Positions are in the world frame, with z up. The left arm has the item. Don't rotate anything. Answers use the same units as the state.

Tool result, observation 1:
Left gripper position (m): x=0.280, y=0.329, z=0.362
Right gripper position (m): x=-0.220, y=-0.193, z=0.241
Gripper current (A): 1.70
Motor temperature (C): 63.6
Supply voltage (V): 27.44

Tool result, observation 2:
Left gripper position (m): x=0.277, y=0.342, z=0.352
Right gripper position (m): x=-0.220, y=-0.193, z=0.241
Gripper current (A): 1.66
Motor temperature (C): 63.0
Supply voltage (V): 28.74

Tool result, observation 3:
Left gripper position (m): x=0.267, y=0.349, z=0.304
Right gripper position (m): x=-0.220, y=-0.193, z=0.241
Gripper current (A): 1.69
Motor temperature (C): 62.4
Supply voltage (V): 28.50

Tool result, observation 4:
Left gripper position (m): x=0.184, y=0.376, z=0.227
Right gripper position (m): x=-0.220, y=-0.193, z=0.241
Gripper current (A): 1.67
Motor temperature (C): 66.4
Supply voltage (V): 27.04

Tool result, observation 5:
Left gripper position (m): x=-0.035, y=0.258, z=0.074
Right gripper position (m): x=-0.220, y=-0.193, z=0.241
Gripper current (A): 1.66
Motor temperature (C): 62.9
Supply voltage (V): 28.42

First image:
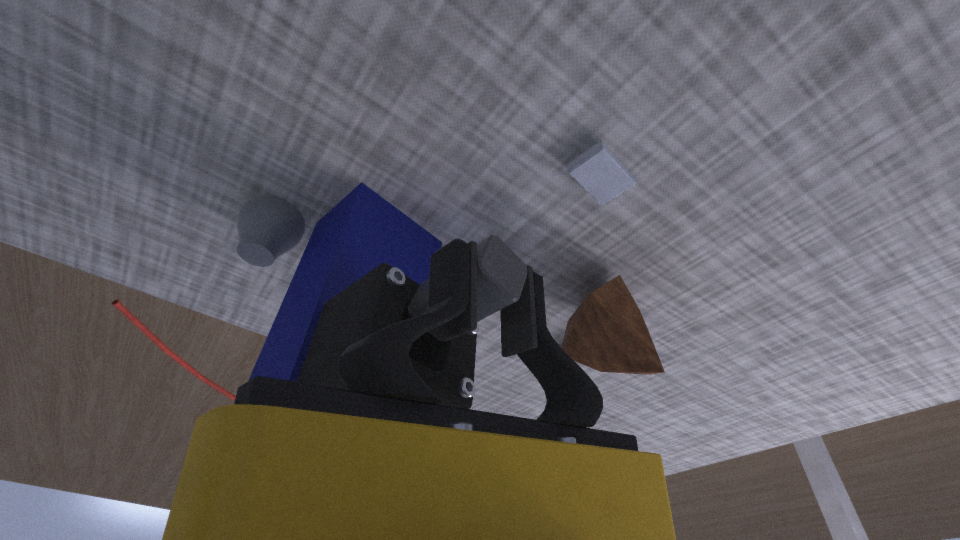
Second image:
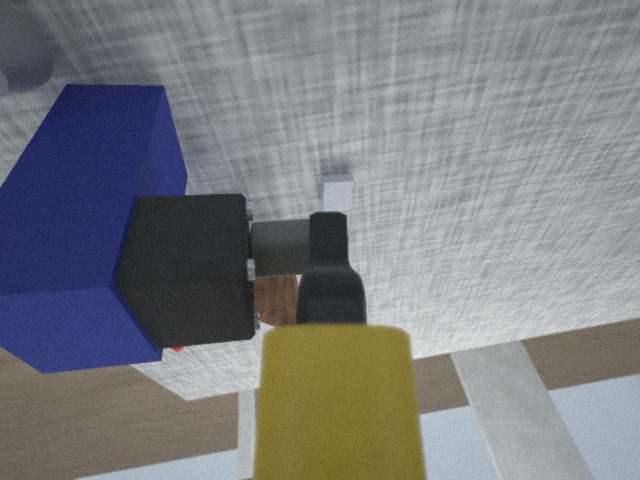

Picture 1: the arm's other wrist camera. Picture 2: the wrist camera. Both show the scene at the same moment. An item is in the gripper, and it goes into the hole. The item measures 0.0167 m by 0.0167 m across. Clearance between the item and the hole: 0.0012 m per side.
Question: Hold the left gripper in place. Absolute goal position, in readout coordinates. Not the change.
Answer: x=-0.035, y=0.258, z=0.074
